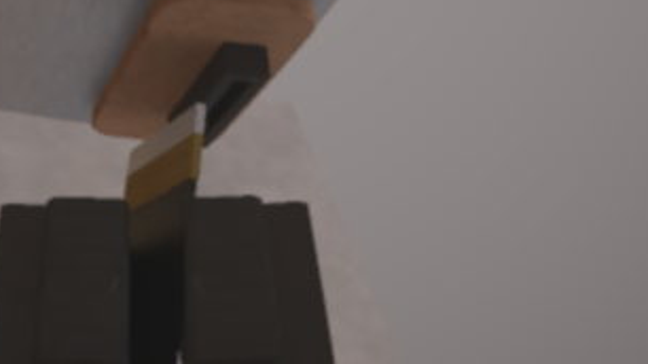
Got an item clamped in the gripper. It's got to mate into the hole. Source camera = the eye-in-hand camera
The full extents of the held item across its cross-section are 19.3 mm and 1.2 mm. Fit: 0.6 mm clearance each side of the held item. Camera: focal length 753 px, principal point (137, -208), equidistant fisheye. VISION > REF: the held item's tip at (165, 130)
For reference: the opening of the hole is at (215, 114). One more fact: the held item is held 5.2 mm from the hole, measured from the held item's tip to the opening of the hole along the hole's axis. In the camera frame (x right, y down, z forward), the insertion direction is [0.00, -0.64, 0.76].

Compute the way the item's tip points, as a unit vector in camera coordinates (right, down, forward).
[0.12, -0.63, 0.77]
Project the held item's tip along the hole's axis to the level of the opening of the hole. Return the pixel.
(164, 96)
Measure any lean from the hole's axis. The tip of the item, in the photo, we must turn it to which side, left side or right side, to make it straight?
left
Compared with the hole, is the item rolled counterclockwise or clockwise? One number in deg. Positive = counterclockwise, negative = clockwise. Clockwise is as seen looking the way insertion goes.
-10
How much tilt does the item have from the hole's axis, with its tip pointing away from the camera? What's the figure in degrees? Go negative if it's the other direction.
1
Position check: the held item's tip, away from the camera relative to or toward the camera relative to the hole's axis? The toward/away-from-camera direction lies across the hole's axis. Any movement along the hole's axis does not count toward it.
toward
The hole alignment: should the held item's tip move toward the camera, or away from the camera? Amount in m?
away, 0.0068 m
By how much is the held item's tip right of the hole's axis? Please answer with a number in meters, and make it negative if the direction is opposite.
-0.0069
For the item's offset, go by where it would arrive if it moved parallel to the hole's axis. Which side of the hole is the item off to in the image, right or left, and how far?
Left, 6.9 mm
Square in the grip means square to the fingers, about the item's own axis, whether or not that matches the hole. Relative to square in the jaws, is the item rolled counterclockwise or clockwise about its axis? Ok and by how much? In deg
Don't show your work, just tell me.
clockwise, 26°
